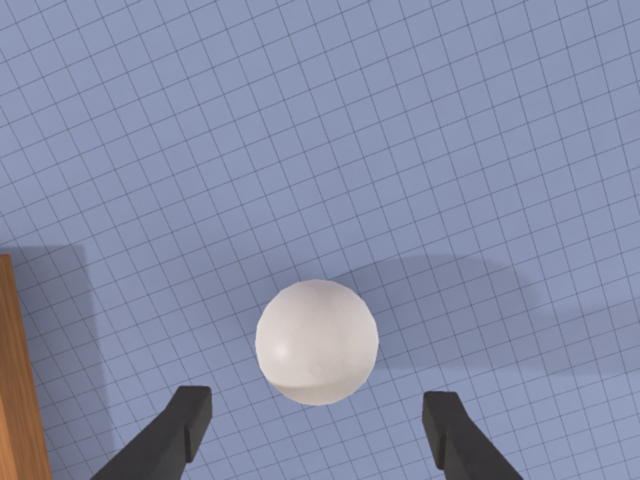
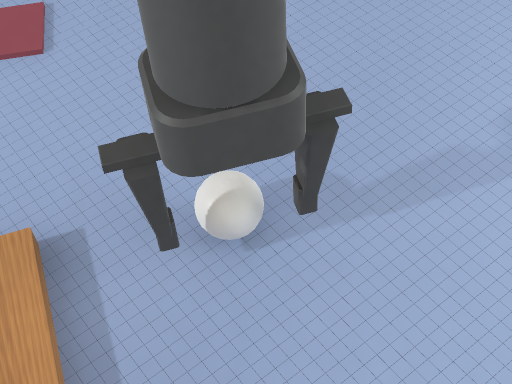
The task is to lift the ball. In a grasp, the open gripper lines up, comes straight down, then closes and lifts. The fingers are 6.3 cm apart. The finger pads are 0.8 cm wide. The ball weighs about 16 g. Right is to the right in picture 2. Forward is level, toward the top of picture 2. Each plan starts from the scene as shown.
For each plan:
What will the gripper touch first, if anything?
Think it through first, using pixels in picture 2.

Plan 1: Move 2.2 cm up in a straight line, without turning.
Path of the gripper's tip: [237, 223] to [234, 196]
Height above the table: 2.5 cm to 4.7 cm
Nothing is in the way.
Answer: Nothing

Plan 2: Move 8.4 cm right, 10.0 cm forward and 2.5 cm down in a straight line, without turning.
Path of the gripper's tip: [237, 223] to [376, 114]
Height above the table: 2.5 cm to -0.1 cm
After 1.8 cm, a finger hits the ball at [198, 214].
Answer: The ball

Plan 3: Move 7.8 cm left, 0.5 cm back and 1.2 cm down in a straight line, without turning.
Path of the gripper's tip: [237, 223] to [91, 248]
Height above the table: 2.5 cm to 1.3 cm
After 1.8 cm, a finger hits the ball at [260, 206].
Answer: The ball
